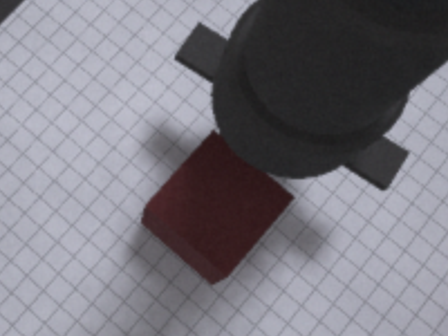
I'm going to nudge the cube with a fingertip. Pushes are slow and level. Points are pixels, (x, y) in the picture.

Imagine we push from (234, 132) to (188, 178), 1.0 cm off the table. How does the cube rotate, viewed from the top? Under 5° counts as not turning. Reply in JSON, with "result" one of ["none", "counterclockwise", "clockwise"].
{"result": "counterclockwise"}
